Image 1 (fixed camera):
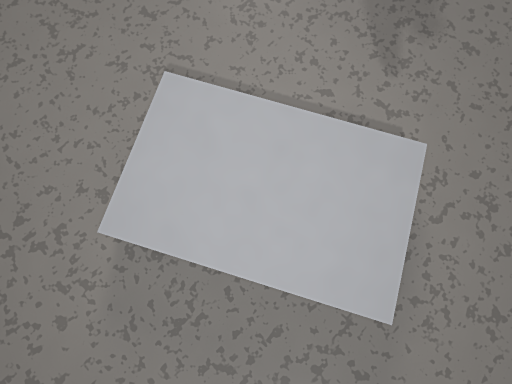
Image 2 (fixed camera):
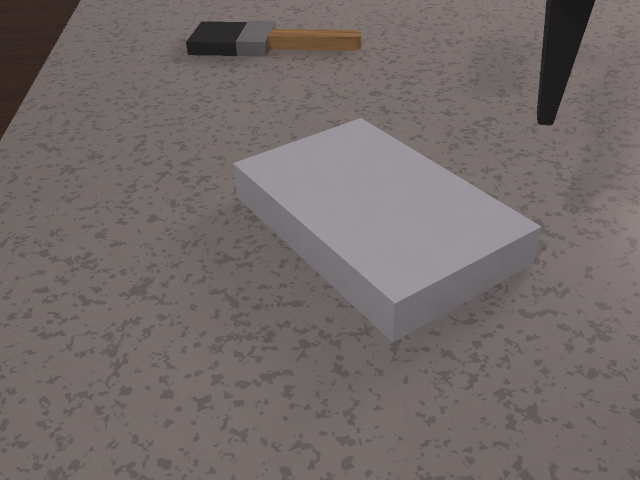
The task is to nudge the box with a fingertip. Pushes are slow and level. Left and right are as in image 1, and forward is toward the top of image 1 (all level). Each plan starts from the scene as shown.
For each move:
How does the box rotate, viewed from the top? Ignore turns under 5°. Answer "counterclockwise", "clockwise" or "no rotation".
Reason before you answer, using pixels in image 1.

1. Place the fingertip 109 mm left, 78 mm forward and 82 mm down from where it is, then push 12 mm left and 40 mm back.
Center of mass: [267, 192]
Path: [222, 65] to [199, 126]
Looking along the push, its line passes 49 mm right of the center of mass.
Pushing on the right turns it counterclockwise.
Answer: counterclockwise

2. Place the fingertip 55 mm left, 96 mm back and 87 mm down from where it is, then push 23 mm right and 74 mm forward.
Center of mass: [267, 192]
Path: [322, 375] to [356, 228]
Looking along the push, its line passes 53 mm right of the center of mass.
Pushing on the right turns it counterclockwise.
Answer: counterclockwise

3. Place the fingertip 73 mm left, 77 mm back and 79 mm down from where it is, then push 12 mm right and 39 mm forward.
Center of mass: [267, 192]
Path: [288, 338] to [309, 258]
Looking along the push, its line passes 31 mm right of the center of mass.
Pushing on the right turns it counterclockwise.
Answer: counterclockwise

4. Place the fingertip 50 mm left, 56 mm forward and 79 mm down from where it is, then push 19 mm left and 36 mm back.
Center of mass: [267, 192]
Path: [320, 96] to [289, 154]
Looking along the push, its line passes 1 mm left of the center of mass.
That leaves almost no lever to turn it.
Answer: no rotation

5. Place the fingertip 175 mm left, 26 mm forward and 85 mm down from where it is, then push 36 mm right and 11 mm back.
Center of mass: [267, 192]
Path: [107, 147] to [168, 165]
The line of the push goes through the center of mass.
That leaves almost no lever to turn it.
Answer: no rotation
